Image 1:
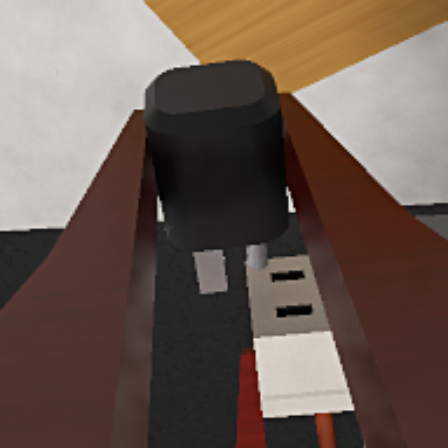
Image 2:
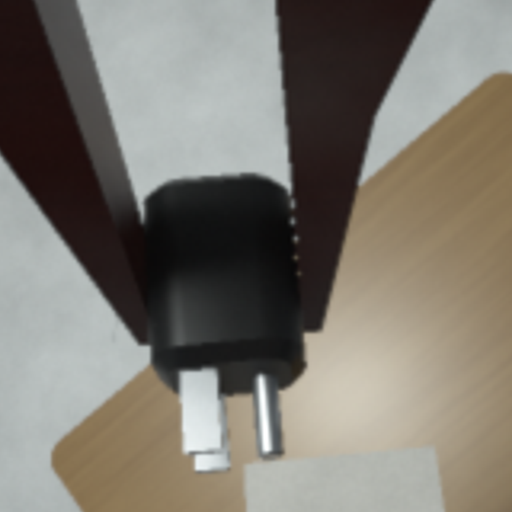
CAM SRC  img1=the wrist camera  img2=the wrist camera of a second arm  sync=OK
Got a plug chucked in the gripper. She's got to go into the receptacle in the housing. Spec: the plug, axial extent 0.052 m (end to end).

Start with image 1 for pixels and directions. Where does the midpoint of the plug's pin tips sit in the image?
[233, 267]
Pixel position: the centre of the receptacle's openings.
[312, 290]
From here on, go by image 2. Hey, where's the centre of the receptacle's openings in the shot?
[342, 490]
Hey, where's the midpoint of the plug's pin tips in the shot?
[237, 460]
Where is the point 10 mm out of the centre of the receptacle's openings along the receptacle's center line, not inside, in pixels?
[338, 438]
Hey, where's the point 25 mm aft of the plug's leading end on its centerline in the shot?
[228, 329]
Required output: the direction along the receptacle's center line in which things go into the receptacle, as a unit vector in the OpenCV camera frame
[0.09, 0.89, -0.44]
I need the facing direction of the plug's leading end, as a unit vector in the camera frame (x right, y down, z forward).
[0.10, 0.96, -0.27]
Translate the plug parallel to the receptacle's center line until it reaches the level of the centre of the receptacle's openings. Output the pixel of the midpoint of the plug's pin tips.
[239, 502]
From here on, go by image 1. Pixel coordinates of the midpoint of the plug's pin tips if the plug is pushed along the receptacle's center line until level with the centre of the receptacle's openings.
[237, 295]
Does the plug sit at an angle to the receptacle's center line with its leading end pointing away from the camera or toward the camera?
Away
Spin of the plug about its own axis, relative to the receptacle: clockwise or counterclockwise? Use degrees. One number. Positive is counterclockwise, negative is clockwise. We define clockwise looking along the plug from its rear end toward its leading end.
2
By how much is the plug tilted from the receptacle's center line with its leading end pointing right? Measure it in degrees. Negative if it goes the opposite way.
0
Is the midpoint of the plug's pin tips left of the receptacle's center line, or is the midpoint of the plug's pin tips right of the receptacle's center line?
Left
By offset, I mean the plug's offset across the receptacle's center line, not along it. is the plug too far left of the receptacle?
yes
